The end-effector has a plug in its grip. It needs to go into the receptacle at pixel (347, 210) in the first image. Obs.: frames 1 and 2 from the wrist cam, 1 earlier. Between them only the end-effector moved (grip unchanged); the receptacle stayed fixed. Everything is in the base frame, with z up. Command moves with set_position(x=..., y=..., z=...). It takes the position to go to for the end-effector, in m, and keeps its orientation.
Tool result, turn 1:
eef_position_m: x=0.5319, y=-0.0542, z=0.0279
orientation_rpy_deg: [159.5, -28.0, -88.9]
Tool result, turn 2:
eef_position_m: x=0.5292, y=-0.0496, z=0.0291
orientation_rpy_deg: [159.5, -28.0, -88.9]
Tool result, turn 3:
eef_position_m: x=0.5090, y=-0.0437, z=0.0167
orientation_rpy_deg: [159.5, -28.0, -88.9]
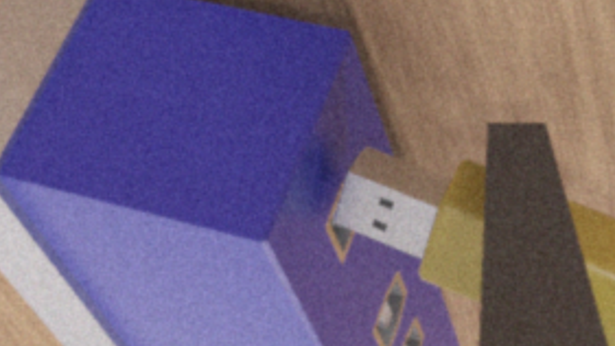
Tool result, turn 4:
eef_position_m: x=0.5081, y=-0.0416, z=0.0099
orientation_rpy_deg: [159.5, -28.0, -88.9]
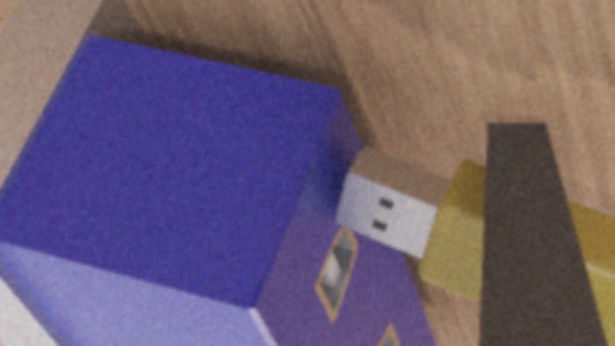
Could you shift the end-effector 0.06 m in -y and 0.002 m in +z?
set_position(x=0.5081, y=-0.1016, z=0.0119)
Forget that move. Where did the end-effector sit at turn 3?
x=0.5090, y=-0.0437, z=0.0167
